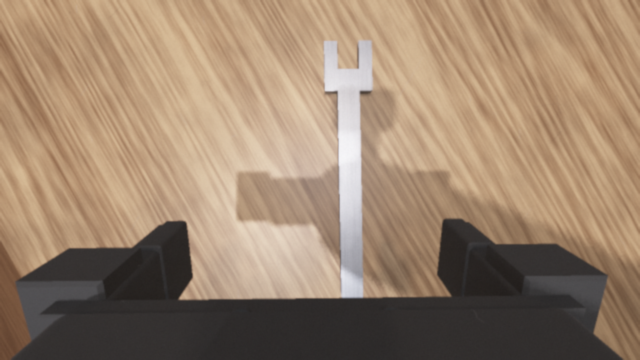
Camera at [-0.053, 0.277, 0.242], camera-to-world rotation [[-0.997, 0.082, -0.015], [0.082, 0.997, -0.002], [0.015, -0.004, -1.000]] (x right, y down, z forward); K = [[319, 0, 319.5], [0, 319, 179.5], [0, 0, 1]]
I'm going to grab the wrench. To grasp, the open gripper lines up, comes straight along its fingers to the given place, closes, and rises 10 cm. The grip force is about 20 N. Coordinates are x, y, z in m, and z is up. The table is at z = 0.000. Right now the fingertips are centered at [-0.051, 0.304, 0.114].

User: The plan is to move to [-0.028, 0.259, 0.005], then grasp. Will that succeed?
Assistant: No

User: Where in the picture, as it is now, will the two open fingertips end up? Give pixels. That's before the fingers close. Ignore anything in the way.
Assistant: [211, 161] and [346, 160]

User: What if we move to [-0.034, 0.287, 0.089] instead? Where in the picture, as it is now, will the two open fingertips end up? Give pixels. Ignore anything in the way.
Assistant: [172, 207] and [380, 205]

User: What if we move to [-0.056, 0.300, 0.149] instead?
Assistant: [158, 260] and [501, 257]

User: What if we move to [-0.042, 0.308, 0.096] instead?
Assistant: [186, 252] and [405, 250]

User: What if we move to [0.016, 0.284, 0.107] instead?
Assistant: [33, 213] and [272, 211]

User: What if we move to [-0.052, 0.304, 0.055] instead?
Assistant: [231, 228] and [402, 226]

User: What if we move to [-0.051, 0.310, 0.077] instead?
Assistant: [219, 246] and [412, 244]

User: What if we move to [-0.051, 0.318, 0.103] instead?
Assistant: [203, 277] and [432, 275]

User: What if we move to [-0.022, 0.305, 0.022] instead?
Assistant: [200, 226] and [345, 225]
